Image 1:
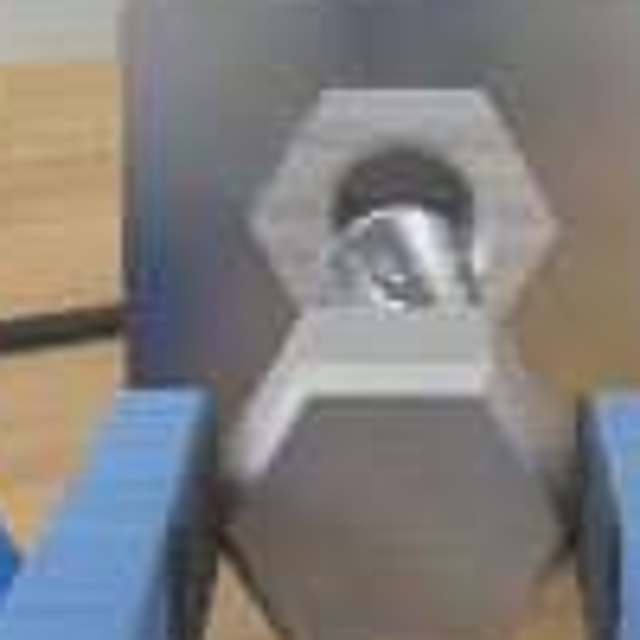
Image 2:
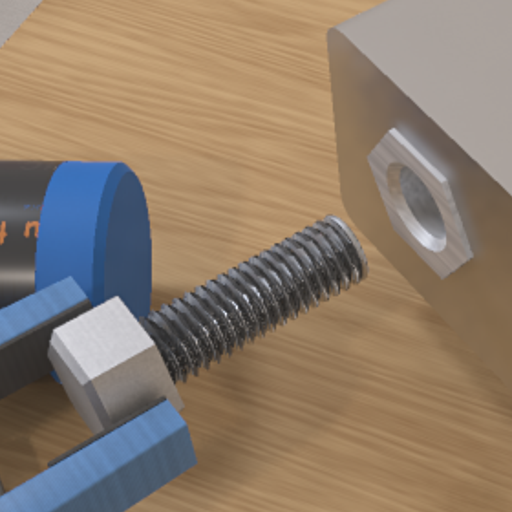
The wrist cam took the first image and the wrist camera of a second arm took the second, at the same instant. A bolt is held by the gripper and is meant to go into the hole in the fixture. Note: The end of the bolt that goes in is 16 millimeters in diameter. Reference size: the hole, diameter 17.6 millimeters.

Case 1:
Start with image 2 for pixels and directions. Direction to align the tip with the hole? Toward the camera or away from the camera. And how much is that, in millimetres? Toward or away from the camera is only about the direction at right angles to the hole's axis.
Toward, 0.6 mm
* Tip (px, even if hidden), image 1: (402, 275)
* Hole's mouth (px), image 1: (403, 224)
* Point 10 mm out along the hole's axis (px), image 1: (403, 249)
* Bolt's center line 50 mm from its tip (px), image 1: (397, 465)
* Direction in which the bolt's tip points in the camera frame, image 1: [0.01, -0.19, 0.98]
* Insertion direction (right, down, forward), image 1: [0.00, -0.19, 0.98]
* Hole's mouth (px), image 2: (416, 207)
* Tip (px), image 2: (348, 246)
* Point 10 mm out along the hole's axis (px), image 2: (377, 228)
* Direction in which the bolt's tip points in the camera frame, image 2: [0.78, -0.47, 0.41]
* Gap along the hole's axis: 17.3 mm
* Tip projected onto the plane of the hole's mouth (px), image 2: (415, 208)
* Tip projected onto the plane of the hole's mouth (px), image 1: (402, 229)
